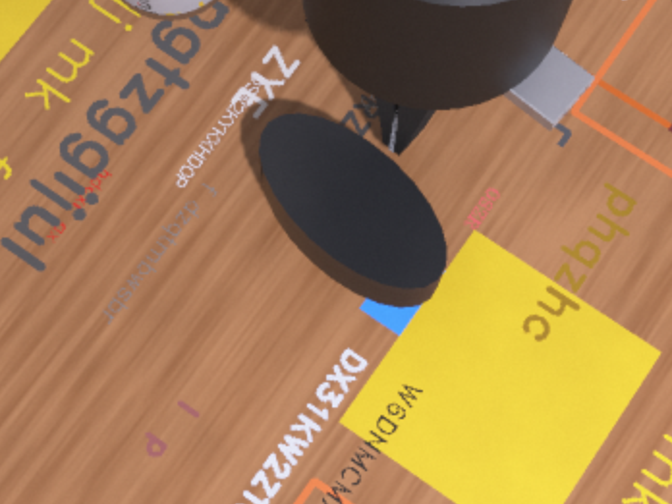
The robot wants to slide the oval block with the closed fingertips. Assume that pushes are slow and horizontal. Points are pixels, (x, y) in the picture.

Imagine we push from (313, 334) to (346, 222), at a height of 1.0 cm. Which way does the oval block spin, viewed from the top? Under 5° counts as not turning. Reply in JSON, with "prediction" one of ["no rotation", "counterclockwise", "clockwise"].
{"prediction": "no rotation"}
